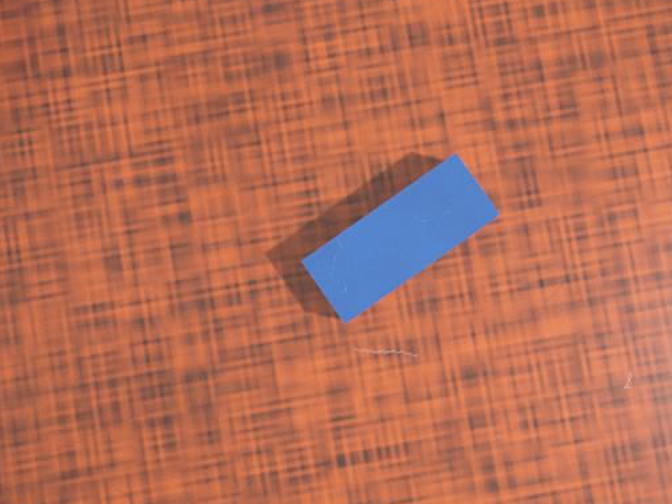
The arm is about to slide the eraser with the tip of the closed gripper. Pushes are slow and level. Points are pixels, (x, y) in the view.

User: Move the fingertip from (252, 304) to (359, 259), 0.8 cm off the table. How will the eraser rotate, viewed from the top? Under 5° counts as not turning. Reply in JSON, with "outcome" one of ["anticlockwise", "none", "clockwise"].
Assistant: {"outcome": "none"}
